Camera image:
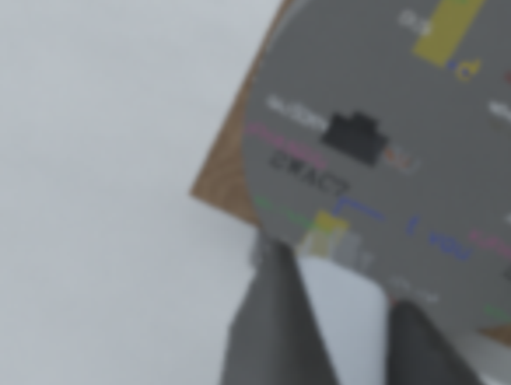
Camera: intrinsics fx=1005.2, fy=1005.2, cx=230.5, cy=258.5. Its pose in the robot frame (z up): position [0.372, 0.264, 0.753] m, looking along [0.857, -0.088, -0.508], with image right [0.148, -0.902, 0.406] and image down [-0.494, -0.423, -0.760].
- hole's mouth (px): (354, 140)
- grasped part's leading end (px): (335, 255)
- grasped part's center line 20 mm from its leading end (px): (327, 318)
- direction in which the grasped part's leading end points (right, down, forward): [0.15, -0.49, 0.86]
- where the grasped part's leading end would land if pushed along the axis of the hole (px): (344, 180)
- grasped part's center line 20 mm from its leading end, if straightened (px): (327, 318)

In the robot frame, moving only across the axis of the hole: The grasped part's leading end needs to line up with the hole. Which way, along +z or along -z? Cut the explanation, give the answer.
+z

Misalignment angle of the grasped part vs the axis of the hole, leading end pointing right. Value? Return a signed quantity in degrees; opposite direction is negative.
0

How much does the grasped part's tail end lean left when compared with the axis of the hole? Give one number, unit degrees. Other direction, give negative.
0

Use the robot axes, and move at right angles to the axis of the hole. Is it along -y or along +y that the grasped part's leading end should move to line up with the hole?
+y

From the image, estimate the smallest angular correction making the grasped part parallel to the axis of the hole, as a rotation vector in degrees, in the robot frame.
[0, 0, 0]

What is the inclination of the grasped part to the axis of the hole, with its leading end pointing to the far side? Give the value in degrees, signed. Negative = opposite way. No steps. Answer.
0

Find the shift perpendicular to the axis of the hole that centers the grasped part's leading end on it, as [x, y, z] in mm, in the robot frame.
[0.0, 2.2, 8.5]

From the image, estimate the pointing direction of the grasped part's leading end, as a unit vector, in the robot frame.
[1.00, 0.00, 0.00]

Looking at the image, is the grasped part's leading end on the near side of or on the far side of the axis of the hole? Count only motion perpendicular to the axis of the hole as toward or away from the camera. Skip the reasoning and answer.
far side

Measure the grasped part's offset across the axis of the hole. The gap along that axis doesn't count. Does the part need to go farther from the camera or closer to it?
Closer to the camera, by 8.7 mm.
